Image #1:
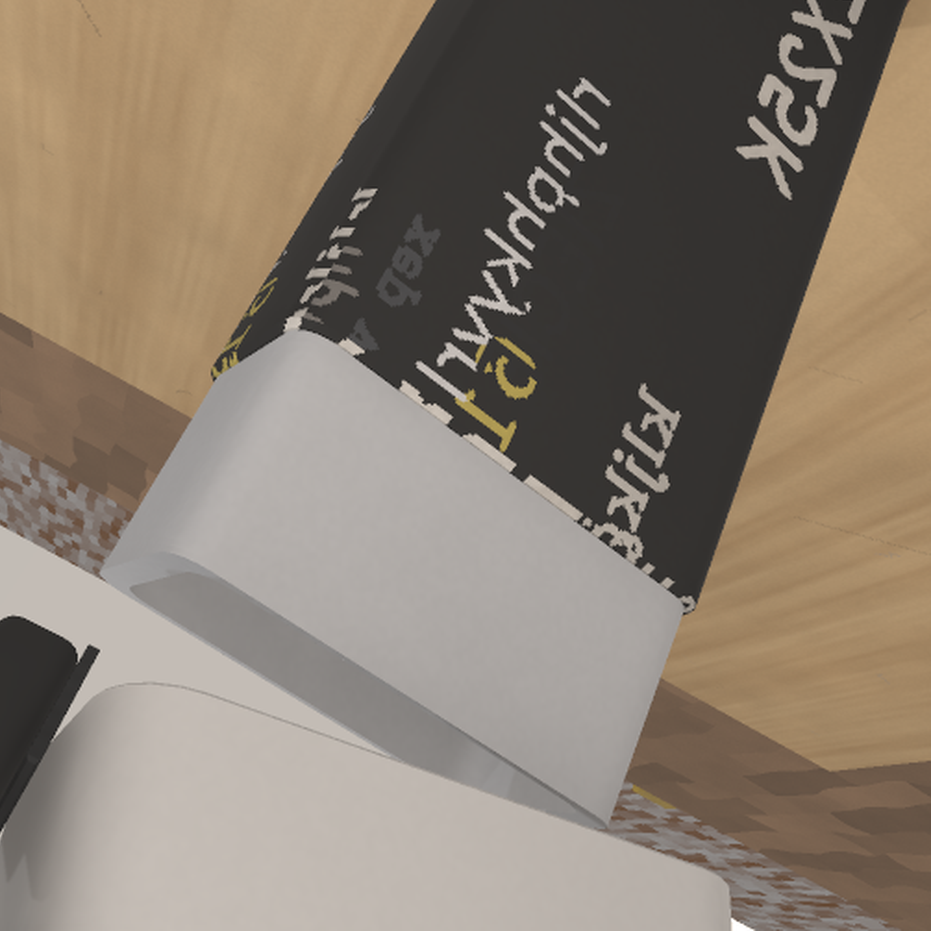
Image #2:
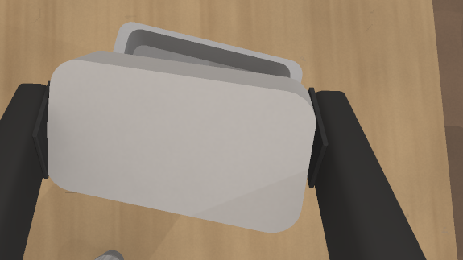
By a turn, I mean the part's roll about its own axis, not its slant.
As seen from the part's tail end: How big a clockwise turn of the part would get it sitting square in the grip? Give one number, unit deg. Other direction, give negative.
-5

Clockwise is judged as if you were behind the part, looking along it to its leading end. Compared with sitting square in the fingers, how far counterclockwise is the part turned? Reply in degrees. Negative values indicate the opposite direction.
-5

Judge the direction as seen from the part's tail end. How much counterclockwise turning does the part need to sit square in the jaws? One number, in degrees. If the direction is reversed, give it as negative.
5

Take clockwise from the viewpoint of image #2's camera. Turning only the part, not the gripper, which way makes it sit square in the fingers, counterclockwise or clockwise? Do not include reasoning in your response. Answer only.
counterclockwise
